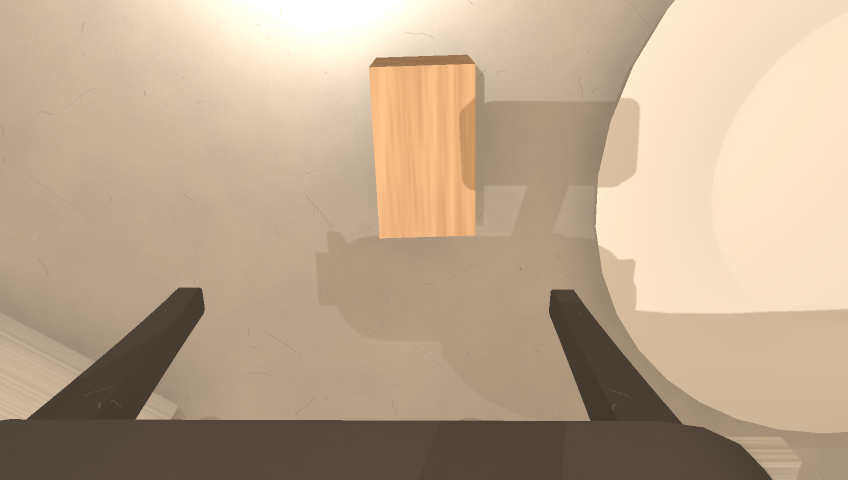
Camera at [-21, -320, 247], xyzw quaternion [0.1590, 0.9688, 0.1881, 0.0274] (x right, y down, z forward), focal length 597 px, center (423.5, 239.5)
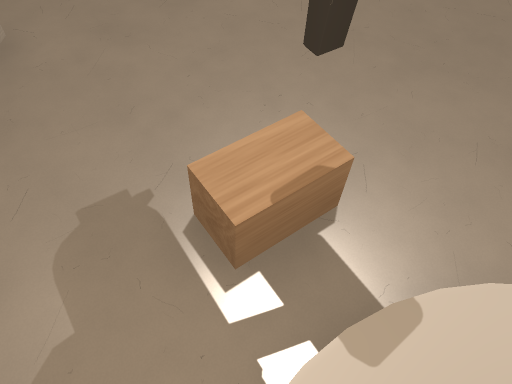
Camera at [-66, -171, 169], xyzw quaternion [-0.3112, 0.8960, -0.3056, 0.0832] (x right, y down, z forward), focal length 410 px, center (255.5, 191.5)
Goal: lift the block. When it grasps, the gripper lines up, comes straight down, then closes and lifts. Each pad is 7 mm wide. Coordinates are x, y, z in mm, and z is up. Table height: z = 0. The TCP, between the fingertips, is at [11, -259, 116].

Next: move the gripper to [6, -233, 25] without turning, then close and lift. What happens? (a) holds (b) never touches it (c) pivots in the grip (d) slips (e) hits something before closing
b

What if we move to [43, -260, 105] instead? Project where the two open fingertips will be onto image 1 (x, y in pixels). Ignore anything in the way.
[108, 309] and [425, 310]

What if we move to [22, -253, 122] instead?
[165, 343] and [517, 344]

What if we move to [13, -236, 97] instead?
[256, 336] and [549, 337]

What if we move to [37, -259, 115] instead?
[112, 325] and [448, 327]

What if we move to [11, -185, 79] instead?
[335, 428] and [579, 429]

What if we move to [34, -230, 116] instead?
[173, 413] and [492, 414]

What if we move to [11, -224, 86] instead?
[285, 348] and [557, 349]

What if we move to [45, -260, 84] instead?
[136, 275] and [418, 277]
